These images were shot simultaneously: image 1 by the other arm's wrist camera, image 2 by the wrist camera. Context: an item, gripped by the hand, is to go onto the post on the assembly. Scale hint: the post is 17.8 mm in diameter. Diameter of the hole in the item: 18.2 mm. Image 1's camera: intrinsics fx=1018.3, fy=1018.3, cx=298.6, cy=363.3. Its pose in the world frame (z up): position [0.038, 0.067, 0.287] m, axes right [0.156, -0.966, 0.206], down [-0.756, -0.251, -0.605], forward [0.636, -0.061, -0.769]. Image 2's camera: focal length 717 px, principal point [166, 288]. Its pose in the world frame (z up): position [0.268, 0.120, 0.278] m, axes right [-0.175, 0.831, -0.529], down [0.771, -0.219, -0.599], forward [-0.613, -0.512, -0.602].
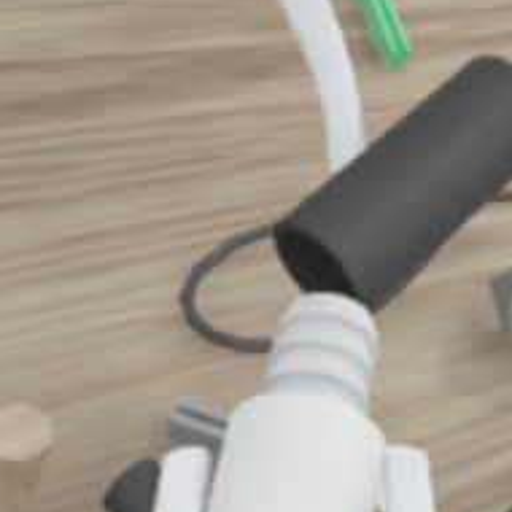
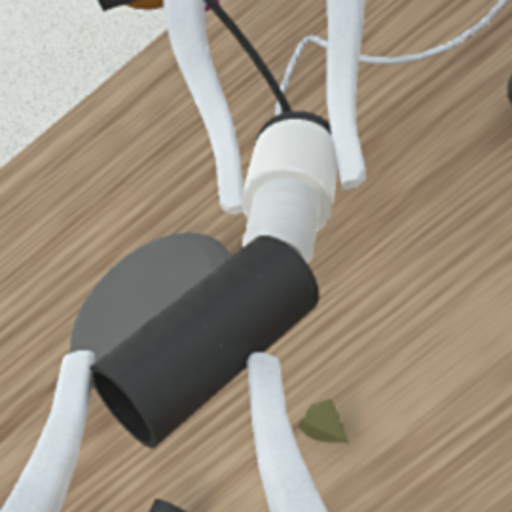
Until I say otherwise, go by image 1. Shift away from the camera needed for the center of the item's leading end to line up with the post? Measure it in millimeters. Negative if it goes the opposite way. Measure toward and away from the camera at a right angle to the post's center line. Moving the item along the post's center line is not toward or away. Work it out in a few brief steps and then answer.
Image 1: leading end at [316, 273], post at [330, 319]
Image 2: leading end at [284, 273], post at [275, 260]
Let g be the gap along the axis, d the offset away from image 1's camera, and s the offset to the right in image 1
s ≈ -3.9 mm
In image 1 it looks 7.1 mm out along the axis: 0.81 g - 0.58 d - 0.01 s = 7.1
In image 2 it looks 2.5 mm out along the axis: 0.68 g + 0.64 d + 0.35 s = 2.5
Solving: g = 7.4 mm, d = -1.8 mm
Final answer: 1.8
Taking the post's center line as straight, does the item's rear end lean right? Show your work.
Leading end at [316, 273]
30 mm back along its center line: [434, 170]
If it were straight, that would be at [344, 146]
The difference has a component of 91.5 px right
At about 5.55 px/mm, that's 91.5 / 5.55 = 16.5 mm
Its rear end leans asin(16.5 / 30) = 33° that way, so its leading end points left
Final answer: Yes
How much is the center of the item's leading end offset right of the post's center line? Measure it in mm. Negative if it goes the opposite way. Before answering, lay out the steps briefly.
Leading end at [316, 273], post at [330, 319]
Gap along the axis ≈ 7.4 mm
Pushed straight on, it lands at [308, 308]
Its miss has a component of 23.9 px left
Scale that way ≈ 6.09 px/mm
Offset = 23.9 / 6.09 = 3.9 mm
Final answer: -3.9
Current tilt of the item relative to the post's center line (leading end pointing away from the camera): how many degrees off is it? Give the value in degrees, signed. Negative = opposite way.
10
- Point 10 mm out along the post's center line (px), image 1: [340, 272]
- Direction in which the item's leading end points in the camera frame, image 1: [-0.70, 0.64, -0.32]
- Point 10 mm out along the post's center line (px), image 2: [269, 289]
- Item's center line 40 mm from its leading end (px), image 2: [157, 377]
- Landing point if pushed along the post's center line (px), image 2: [288, 252]
